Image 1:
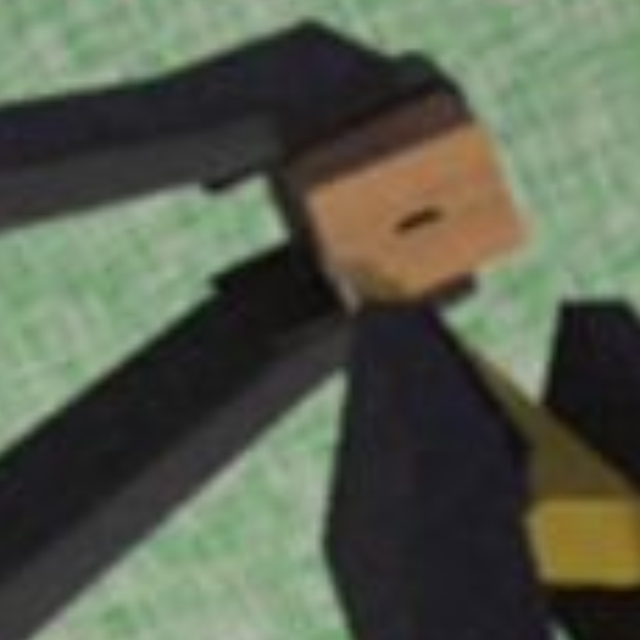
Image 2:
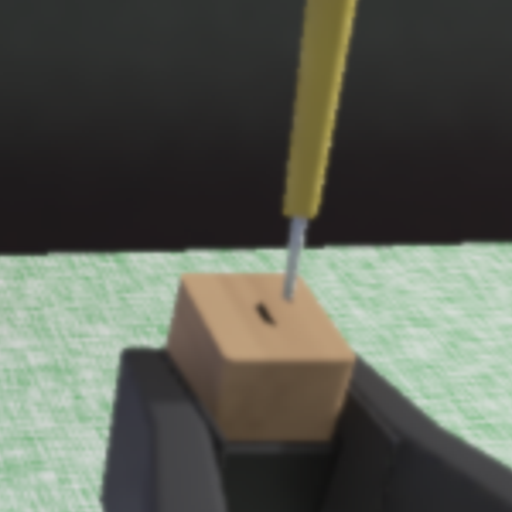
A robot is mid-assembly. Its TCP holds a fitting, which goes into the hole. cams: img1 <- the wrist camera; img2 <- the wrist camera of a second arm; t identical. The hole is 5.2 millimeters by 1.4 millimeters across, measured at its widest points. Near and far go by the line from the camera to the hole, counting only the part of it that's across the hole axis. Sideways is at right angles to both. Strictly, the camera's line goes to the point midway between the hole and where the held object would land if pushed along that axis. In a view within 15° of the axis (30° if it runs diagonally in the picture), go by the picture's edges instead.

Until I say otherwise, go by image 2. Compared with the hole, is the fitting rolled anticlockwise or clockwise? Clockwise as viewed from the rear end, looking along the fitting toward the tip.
Clockwise
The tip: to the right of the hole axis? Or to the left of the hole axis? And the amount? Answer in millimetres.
Right, 1.9 mm
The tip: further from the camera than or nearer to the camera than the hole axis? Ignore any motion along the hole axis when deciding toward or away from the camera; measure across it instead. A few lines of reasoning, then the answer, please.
Image 2: tip at (288, 291), hole at (264, 314)
Image 1: tip at (353, 264), hole at (417, 220)
Let g be the gap along the axis, d the offset away from image 2's camera, and s the offset to the right in image 2
s ≈ 1.9 mm
In image 2 it looks 3.1 mm out along the axis: 0.86 g + 0.51 d = 3.1
In image 1 it looks -7.5 mm across the axis (right is positive): 0.72 d - 0.69 s = -7.5
Solving: g = 8.7 mm, d = -8.6 mm
Answer: Nearer
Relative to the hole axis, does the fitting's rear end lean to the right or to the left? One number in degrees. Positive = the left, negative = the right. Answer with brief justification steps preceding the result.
Tip at (288, 291)
30 mm back along its center line: (326, 36)
If it were straight, that would be at (358, 35)
The difference has a component of 31.1 px to the left
At about 10.9 px/mm, that's 31.1 / 10.9 = 2.9 mm
Its rear end leans asin(2.9 / 30) = 6° that way, so its tip points to the right
Answer: 6
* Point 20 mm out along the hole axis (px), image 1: (477, 289)
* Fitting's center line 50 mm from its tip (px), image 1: (496, 429)
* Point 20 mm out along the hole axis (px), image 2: (303, 164)
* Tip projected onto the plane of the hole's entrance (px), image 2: (271, 355)
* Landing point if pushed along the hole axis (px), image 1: (332, 235)
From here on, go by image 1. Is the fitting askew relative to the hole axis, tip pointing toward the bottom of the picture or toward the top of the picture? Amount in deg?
Down, 5°
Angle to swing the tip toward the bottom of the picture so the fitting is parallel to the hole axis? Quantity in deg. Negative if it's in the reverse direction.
-5
